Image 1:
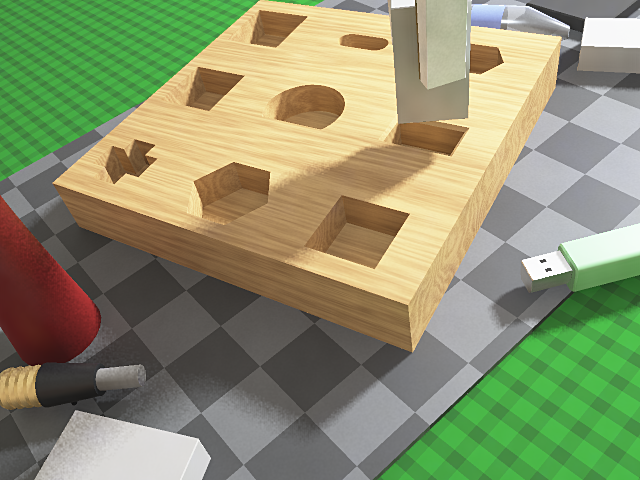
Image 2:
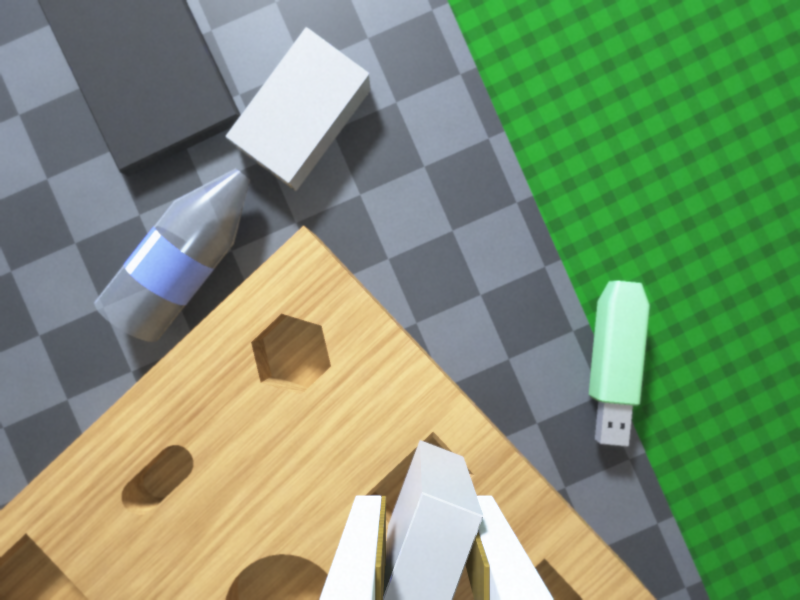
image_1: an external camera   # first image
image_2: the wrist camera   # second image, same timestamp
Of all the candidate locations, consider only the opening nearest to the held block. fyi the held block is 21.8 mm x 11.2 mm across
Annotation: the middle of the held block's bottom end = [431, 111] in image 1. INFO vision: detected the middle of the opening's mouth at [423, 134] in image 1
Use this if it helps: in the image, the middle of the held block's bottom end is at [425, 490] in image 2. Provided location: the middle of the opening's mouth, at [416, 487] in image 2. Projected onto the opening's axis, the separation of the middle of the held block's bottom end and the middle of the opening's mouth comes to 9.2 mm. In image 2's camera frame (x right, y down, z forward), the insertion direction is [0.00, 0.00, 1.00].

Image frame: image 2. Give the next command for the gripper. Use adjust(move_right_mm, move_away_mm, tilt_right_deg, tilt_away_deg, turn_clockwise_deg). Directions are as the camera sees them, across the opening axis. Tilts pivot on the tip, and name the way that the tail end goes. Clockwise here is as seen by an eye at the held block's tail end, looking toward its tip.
adjust(-2.1, 2.4, 1, 2, 26)
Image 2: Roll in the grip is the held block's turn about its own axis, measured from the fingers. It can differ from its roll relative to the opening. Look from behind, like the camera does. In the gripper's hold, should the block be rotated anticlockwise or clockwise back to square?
It should be rotated anticlockwise by 21 degrees.
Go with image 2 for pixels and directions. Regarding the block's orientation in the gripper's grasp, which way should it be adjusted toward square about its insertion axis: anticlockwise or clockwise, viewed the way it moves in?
Anticlockwise
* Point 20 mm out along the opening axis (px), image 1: [420, 82]
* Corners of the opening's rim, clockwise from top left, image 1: [399, 116], [464, 129], [449, 153], [382, 138]
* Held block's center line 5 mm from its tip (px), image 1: [431, 98]
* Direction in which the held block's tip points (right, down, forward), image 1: [0.14, 0.70, 0.70]
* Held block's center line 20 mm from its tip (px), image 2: [427, 523]
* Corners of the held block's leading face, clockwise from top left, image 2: [419, 439], [463, 456], [431, 542], [388, 525]
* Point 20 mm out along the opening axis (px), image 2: [419, 519]
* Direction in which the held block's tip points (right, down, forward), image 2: [0.03, 0.03, 1.00]
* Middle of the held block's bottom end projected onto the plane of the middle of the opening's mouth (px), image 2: [424, 478]
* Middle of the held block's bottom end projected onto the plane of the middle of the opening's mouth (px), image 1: [432, 134]
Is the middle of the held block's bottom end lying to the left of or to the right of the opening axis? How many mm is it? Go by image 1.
3 mm right
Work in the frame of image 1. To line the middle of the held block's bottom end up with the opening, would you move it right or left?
Left
